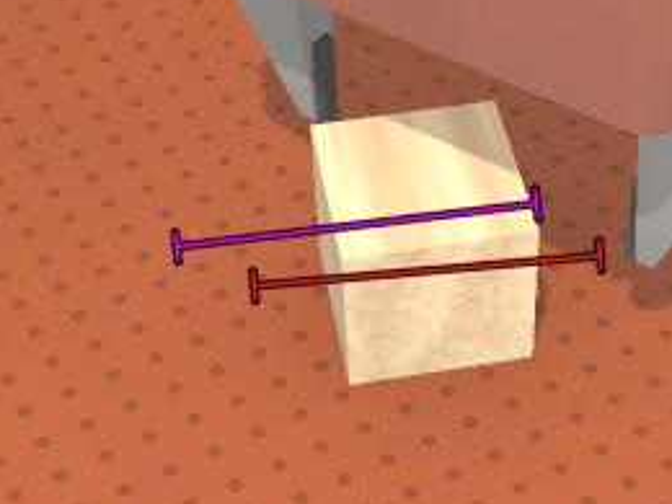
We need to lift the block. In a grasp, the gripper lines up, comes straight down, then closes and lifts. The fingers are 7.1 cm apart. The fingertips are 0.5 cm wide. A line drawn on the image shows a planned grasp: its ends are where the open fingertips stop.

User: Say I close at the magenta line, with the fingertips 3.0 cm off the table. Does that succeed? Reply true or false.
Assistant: true
